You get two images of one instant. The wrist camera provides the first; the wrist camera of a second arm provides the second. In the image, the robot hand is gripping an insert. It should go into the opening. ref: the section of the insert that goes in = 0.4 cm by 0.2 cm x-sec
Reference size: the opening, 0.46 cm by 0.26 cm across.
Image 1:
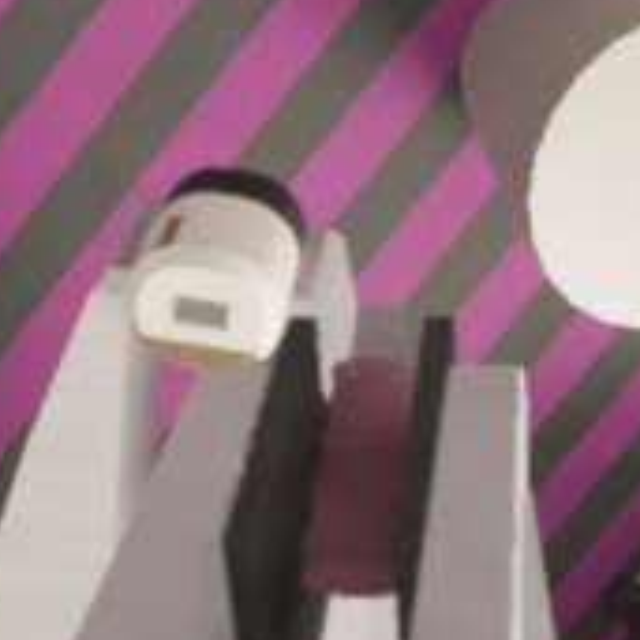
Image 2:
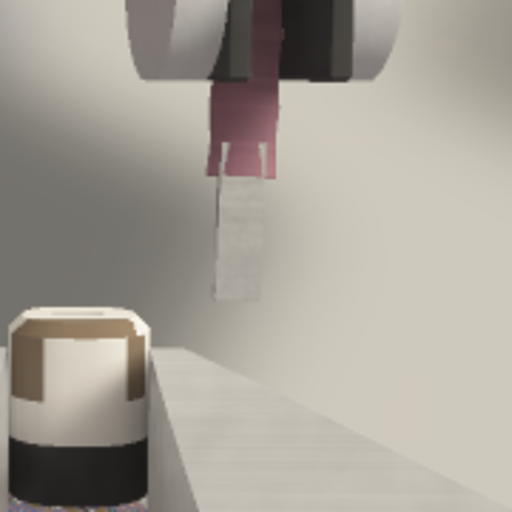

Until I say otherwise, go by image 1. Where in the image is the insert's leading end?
(382, 314)

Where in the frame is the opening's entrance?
(199, 312)

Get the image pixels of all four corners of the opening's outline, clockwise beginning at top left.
(171, 293), (230, 303), (227, 331), (169, 321)

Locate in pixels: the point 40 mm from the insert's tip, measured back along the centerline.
(352, 581)

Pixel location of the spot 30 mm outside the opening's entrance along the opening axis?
(109, 544)

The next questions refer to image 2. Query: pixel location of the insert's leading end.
(235, 300)

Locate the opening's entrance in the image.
(77, 313)

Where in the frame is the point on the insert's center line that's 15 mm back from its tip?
(242, 135)

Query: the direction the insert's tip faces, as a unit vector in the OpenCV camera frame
[-0.04, 1.00, 0.00]

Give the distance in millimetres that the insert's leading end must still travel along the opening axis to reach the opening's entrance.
0.8 mm

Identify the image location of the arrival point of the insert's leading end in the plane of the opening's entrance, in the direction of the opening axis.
(235, 309)

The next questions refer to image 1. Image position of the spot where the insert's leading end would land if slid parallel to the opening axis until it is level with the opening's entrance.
(383, 309)

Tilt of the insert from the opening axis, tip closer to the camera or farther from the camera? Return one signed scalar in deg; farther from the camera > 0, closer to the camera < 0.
+8

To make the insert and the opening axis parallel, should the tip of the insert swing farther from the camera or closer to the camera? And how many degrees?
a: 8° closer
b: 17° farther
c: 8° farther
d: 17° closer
a

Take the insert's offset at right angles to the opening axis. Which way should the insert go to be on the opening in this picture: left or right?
left

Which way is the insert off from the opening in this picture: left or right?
right

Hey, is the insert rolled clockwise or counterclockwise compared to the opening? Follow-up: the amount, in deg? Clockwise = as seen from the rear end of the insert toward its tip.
counterclockwise, 3°

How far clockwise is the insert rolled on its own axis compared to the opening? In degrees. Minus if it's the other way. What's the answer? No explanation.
-3

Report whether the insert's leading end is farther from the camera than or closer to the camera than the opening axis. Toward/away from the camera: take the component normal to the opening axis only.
closer

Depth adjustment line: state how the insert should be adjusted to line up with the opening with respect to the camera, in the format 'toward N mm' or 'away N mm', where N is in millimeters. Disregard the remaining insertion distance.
away 5.1 mm

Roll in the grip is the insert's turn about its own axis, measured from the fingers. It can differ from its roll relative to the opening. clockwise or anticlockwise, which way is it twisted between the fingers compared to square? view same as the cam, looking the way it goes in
clockwise

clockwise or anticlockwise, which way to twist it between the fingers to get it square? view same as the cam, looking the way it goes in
anticlockwise

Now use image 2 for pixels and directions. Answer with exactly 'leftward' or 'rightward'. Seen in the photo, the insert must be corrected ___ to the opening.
leftward
